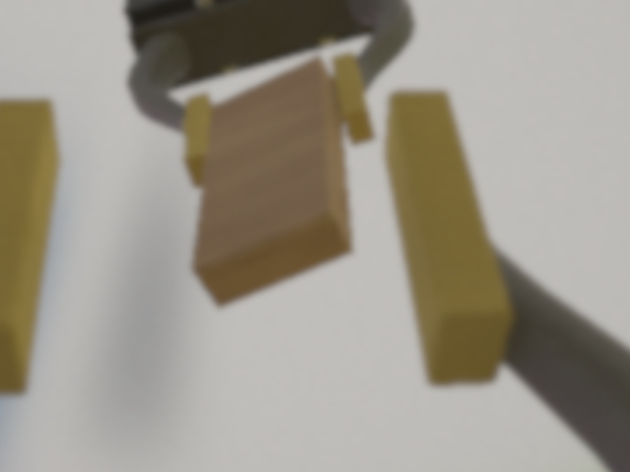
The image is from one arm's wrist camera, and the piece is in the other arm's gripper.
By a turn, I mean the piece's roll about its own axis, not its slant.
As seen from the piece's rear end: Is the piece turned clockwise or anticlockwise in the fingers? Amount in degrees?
12° clockwise
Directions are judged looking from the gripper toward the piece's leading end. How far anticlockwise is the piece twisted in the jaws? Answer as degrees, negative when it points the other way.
-12
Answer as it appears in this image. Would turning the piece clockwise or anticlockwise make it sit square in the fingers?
Clockwise
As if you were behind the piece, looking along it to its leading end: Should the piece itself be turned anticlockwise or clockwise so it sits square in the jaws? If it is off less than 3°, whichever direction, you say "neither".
Anticlockwise
